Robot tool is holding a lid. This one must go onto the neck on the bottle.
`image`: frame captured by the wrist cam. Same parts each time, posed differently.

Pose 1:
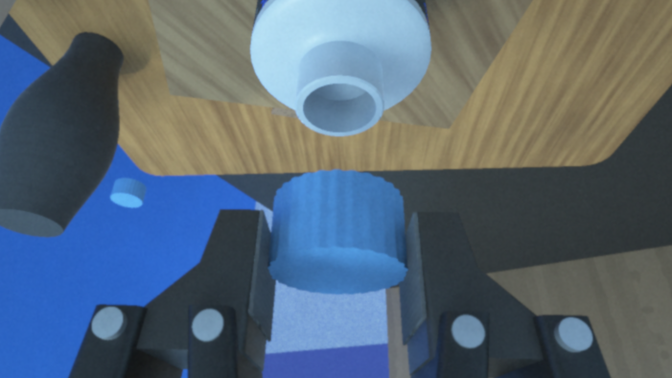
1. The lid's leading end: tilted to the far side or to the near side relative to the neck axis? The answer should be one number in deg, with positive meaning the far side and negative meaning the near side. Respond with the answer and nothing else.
0

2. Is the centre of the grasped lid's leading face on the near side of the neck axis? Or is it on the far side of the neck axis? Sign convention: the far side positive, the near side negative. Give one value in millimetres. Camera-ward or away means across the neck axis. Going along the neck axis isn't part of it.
0.0
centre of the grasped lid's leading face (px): (338, 204)
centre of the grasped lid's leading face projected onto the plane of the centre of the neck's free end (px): (339, 109)
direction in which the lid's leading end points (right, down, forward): [0.03, -0.87, 0.50]

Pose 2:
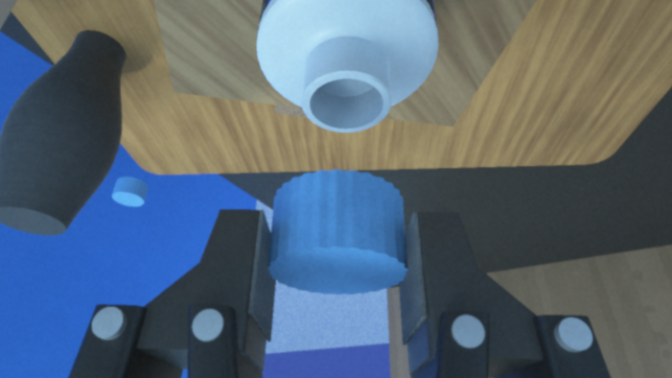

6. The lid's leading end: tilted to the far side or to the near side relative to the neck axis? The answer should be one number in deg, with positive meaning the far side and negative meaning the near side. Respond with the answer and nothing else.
0

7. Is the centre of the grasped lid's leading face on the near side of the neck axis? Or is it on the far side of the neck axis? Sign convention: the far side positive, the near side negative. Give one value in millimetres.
0.8
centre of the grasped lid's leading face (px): (338, 204)
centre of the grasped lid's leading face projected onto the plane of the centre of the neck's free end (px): (339, 107)
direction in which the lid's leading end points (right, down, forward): [0.03, -0.87, 0.50]

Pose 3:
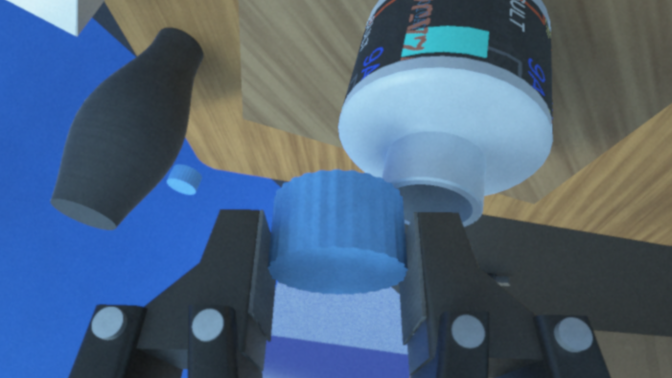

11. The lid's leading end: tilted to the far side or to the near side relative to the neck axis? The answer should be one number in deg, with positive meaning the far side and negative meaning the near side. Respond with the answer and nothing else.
1

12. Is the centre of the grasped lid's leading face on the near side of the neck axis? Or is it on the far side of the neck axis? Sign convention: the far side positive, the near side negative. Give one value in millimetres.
-0.6
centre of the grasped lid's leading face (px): (338, 204)
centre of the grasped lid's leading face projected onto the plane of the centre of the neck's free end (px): (342, 188)
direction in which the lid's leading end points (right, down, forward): [0.03, -0.87, 0.50]

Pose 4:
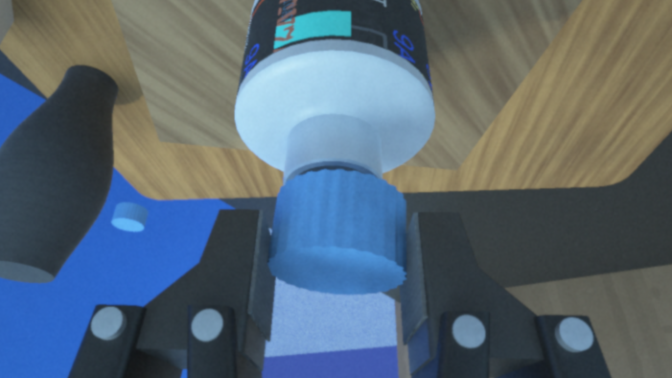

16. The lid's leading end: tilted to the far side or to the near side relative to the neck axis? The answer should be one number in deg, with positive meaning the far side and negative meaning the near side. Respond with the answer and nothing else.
0

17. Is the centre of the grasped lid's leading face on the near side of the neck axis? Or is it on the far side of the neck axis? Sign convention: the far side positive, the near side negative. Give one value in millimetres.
-0.2
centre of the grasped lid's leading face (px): (341, 204)
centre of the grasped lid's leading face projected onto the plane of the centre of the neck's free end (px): (341, 187)
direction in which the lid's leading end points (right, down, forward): [0.09, -0.86, 0.49]

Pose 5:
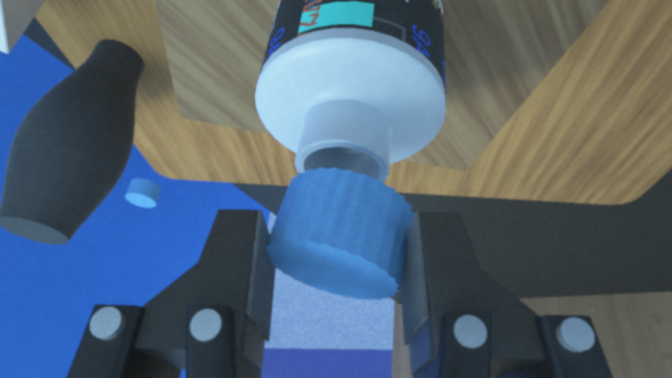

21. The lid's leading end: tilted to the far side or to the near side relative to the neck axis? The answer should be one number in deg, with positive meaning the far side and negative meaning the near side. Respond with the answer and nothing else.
0

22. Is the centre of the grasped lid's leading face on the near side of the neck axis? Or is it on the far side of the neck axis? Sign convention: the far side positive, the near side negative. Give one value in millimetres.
-2.7
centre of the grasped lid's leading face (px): (349, 205)
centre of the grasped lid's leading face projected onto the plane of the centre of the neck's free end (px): (353, 164)
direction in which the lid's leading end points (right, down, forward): [0.28, -0.84, 0.47]
